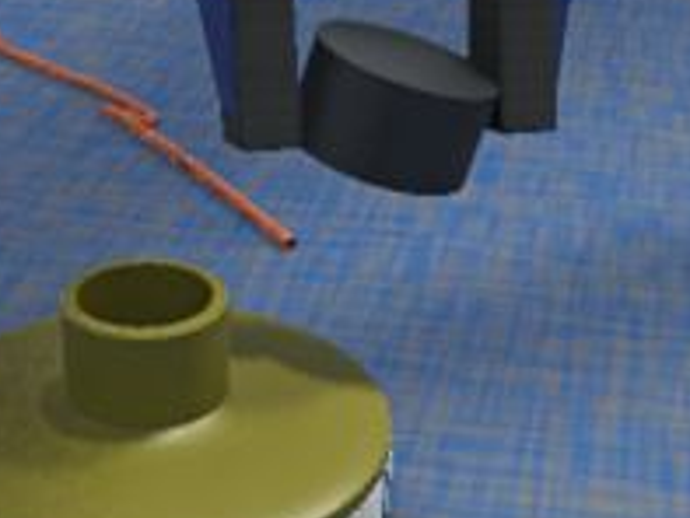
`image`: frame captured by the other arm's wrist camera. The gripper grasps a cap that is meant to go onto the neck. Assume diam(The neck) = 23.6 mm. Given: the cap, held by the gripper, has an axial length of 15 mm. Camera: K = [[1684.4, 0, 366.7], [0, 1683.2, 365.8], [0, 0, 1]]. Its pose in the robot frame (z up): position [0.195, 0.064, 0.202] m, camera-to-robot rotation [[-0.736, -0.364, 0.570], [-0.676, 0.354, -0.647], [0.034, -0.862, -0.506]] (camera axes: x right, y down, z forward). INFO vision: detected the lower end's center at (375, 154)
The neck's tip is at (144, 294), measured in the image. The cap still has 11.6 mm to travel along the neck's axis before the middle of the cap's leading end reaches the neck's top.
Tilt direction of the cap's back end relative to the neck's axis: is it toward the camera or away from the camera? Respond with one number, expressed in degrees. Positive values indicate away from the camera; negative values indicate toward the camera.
3
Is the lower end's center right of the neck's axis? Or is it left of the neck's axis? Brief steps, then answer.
Lower end at (375, 154), neck at (144, 294)
Gap along the axis ≈ 11.6 mm
Pushed straight on, it lands at (372, 224)
Its miss has a component of 227.7 px right
Scale that way ≈ 6.83 px/mm
Offset = 227.7 / 6.83 = 33.3 mm
=> right
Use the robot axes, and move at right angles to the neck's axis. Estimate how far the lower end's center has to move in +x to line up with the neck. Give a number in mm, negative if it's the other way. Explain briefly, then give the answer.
Move right ≈ -33.3 mm, along [-0.70, -0.71, 0.00]
Move away from the camera ≈ -23.2 mm, along [0.71, -0.70, 0.00]
x: -33.3 × -0.7 + -23.2 × 0.71 = 6.8 mm
=> 6.8
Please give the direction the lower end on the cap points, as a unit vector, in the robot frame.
[0.16, 0.23, -0.96]
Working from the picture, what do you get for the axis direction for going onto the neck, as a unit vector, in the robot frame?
[0.00, 0.00, -1.00]
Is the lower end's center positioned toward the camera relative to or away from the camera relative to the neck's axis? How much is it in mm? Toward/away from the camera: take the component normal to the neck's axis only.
23.2 mm away
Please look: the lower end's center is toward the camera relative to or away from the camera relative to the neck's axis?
away
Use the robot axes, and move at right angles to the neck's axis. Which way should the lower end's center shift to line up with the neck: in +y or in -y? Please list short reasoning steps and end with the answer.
Move right ≈ -33.3 mm, along [-0.70, -0.71, 0.00]
Move away from the camera ≈ -23.2 mm, along [0.71, -0.70, 0.00]
y: -33.3 × -0.71 + -23.2 × -0.7 = 39.9 mm
=> +y
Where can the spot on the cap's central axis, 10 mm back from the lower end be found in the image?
(396, 93)
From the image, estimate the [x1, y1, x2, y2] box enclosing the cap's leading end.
[285, 114, 463, 197]
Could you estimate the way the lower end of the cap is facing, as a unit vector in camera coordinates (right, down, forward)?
[-0.31, 0.85, 0.42]
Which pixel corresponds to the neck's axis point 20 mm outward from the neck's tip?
(139, 163)
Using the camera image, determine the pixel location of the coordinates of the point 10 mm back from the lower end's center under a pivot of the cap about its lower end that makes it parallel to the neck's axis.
(378, 91)
